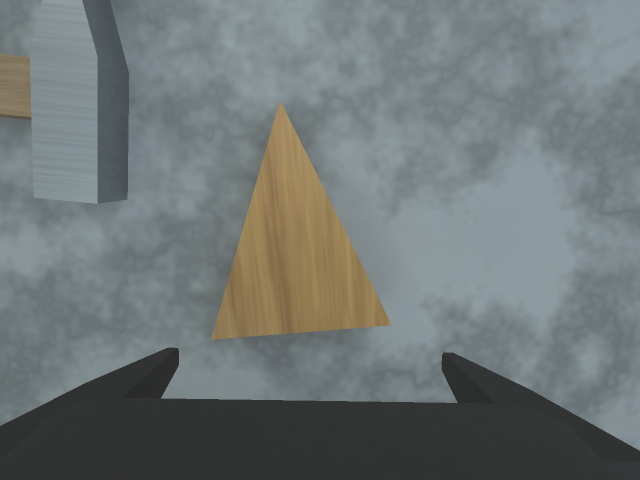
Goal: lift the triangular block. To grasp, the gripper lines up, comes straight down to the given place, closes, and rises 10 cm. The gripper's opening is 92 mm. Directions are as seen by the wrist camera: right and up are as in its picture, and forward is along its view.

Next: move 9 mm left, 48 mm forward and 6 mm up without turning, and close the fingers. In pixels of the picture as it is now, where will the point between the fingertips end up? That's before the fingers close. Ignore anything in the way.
[294, 315]

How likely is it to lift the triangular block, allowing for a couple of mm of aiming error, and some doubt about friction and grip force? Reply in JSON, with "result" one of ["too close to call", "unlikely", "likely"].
{"result": "too close to call"}

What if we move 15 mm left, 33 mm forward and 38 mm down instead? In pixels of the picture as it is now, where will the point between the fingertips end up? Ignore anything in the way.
[279, 421]

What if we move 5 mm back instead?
[310, 362]

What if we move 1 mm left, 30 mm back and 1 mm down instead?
[303, 395]

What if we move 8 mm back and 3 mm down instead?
[310, 374]

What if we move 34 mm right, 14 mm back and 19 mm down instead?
[417, 434]

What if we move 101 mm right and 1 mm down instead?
[600, 361]

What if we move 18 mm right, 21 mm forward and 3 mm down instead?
[356, 349]

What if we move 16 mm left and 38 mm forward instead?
[277, 332]
